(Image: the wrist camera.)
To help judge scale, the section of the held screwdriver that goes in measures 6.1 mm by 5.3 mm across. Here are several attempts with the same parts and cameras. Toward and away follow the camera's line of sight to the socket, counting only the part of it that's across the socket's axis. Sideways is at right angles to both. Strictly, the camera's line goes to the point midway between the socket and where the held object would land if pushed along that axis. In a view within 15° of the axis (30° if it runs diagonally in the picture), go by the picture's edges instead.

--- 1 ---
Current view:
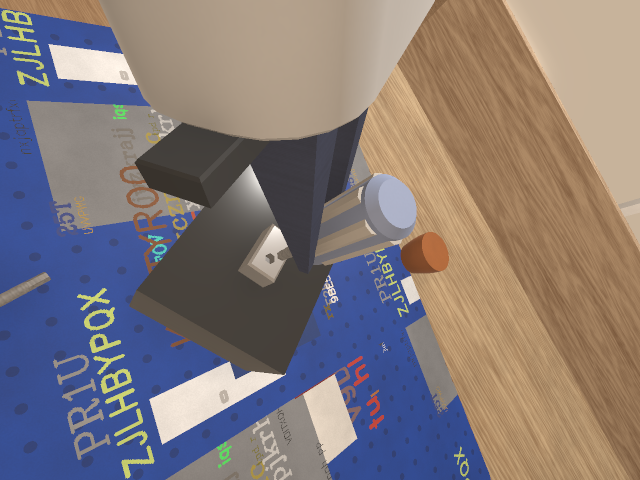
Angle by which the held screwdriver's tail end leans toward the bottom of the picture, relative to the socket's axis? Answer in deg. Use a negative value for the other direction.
2

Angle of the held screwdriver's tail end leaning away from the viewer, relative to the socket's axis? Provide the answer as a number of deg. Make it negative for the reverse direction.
-4

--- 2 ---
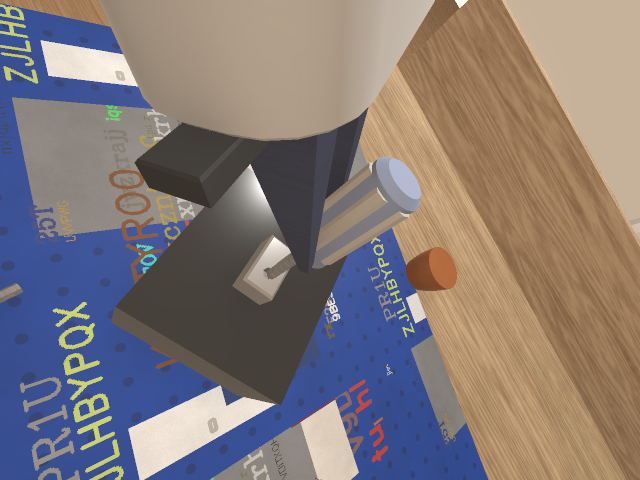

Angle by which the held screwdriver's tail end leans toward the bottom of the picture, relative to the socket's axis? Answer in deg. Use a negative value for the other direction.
-5

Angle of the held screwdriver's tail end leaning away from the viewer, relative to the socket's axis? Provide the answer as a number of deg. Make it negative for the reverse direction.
9

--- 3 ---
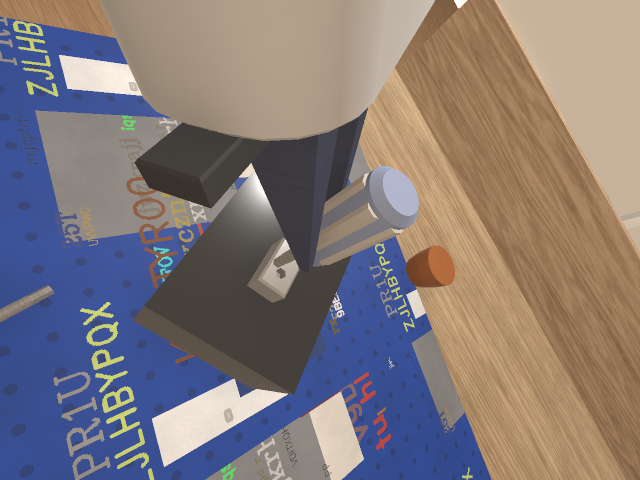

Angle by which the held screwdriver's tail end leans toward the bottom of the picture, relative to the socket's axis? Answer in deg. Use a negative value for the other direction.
0

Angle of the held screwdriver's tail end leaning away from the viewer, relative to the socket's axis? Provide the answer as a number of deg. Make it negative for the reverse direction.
0

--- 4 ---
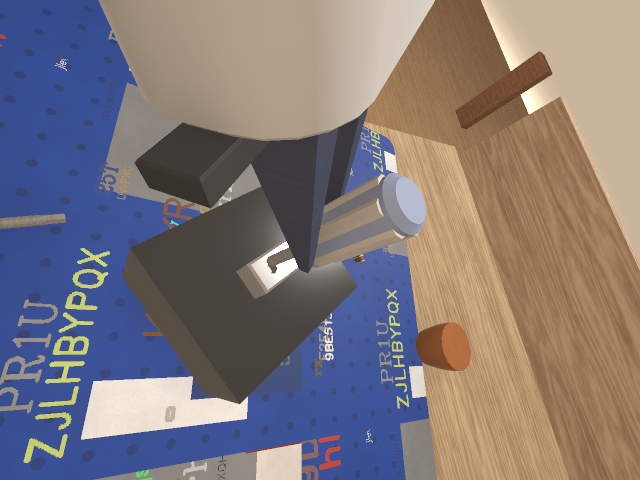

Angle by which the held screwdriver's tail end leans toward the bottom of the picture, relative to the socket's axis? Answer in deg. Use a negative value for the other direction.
4

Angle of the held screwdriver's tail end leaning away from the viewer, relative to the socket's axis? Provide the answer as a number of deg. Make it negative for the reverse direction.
4

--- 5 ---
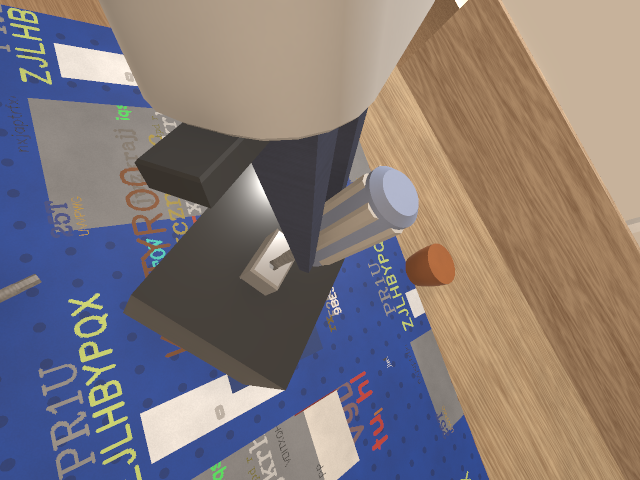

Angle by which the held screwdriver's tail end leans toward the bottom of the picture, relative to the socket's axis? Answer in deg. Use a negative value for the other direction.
0

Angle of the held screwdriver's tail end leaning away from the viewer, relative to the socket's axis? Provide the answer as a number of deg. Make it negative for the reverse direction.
0

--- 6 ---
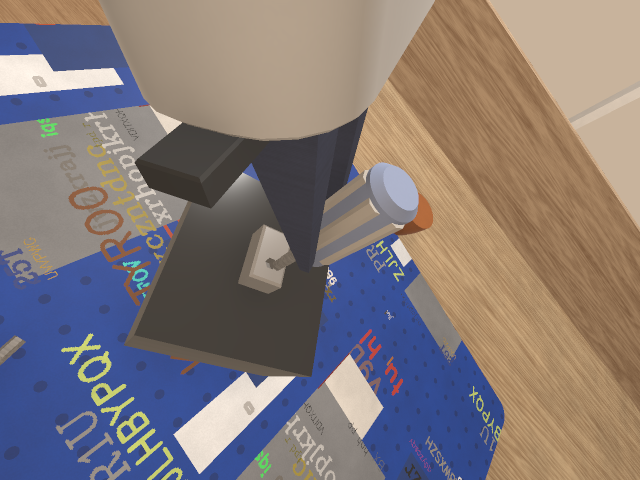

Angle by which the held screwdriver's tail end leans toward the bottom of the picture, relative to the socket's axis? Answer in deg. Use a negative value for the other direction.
-1

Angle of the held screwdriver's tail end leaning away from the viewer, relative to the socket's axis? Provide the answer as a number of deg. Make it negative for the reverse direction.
1

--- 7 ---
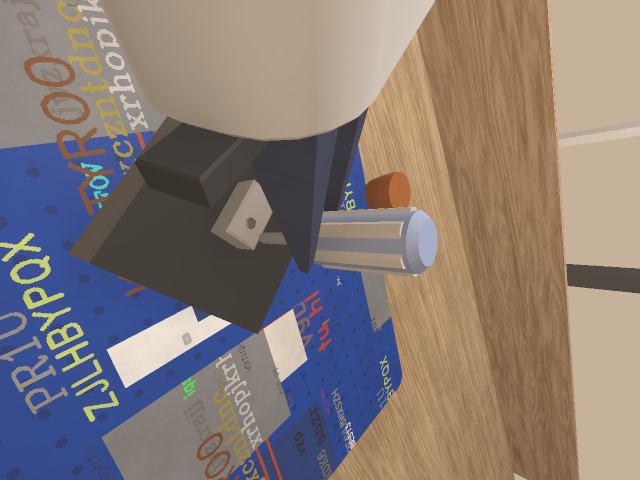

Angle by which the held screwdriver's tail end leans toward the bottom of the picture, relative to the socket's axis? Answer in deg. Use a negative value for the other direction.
0

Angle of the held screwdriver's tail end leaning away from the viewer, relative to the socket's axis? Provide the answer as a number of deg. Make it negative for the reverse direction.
4
